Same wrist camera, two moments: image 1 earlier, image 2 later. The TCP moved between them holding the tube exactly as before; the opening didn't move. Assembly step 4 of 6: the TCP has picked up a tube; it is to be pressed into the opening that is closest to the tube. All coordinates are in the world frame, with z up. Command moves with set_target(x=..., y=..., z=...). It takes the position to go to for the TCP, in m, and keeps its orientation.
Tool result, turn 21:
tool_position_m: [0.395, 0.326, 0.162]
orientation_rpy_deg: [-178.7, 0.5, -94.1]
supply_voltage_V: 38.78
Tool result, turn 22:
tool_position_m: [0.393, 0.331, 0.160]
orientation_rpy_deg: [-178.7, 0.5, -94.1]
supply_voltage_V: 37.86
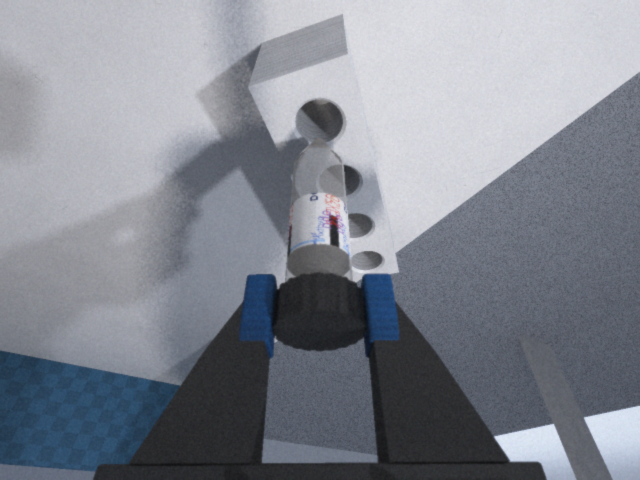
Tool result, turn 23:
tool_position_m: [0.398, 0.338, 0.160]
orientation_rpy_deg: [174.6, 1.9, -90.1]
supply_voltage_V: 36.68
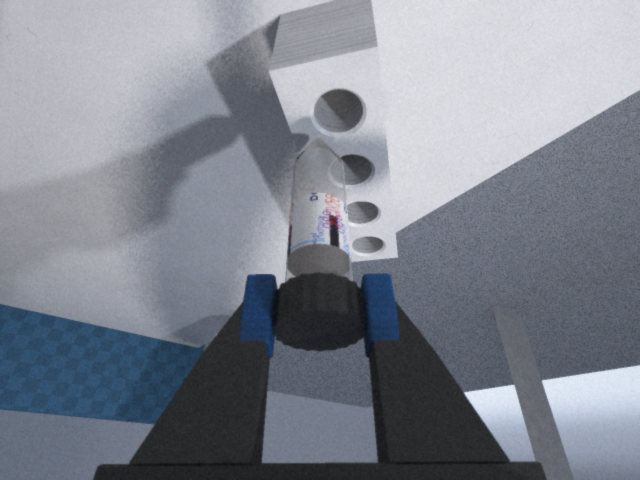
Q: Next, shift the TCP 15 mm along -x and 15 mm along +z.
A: set_target(x=0.383, y=0.338, z=0.175)
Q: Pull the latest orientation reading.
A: [174.6, 1.9, -90.1]
